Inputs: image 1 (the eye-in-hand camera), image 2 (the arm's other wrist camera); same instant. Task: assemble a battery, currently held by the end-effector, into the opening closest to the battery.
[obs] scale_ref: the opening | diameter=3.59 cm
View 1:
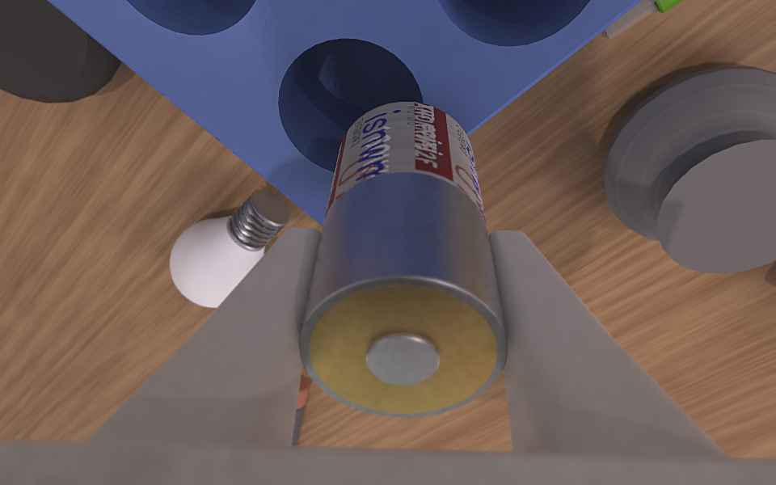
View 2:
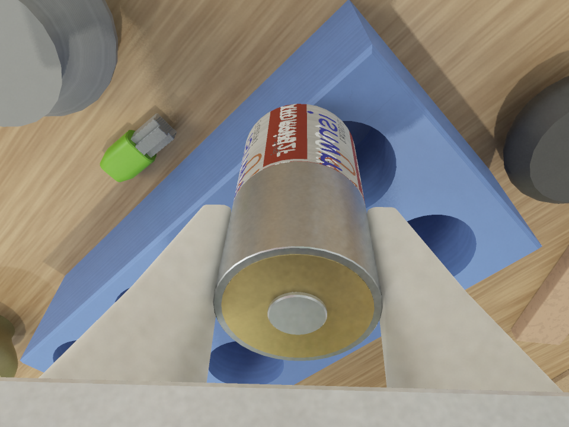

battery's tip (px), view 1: (405, 164)
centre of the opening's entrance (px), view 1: (350, 112)
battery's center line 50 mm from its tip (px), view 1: (403, 307)
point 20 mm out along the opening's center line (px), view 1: (339, 151)
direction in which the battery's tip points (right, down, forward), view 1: [0.03, -0.60, 0.80]
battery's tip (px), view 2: (299, 154)
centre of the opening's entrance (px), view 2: (341, 171)
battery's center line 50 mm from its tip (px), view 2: (297, 271)
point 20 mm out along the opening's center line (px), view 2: (348, 207)
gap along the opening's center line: 6.9 mm
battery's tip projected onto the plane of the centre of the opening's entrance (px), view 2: (299, 143)
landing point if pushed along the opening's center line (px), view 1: (406, 151)

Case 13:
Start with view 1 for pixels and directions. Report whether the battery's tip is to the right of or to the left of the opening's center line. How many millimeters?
right, 15.5 mm

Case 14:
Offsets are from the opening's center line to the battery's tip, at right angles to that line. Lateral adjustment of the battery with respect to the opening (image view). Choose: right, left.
Left

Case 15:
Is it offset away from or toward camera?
Away

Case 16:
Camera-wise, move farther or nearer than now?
Nearer

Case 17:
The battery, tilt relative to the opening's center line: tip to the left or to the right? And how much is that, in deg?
left, 2 degrees

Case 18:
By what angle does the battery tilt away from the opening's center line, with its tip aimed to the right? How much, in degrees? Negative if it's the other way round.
-2

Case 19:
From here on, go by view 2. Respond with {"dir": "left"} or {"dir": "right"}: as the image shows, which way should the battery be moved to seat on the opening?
{"dir": "right"}

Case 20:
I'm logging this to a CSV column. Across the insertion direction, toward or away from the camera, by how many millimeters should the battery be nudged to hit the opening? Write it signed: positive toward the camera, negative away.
-12.2

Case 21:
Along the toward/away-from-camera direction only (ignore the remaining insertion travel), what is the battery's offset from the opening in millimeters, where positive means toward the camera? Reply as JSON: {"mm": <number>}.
{"mm": 12.2}
